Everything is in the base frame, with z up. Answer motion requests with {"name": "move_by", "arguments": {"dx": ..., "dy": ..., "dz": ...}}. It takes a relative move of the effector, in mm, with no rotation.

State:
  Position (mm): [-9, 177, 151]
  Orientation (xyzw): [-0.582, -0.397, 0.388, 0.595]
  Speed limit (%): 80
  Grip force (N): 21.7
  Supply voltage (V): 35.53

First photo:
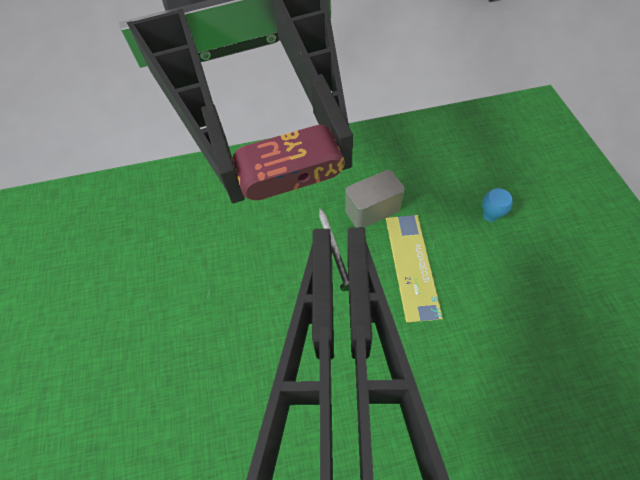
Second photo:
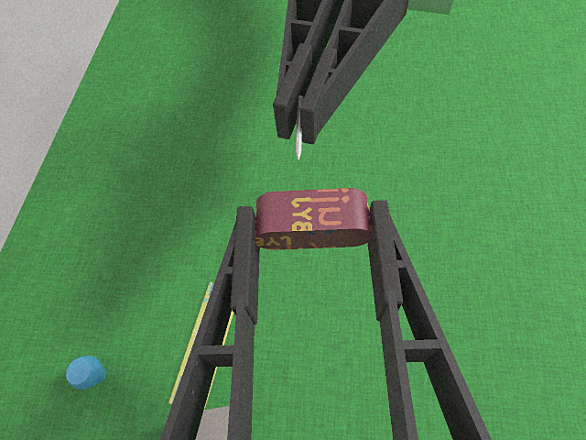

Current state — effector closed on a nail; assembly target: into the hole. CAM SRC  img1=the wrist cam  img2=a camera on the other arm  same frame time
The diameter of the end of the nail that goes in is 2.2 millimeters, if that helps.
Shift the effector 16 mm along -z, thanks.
{"name": "move_by", "arguments": {"dx": 0, "dy": 0, "dz": -16}}
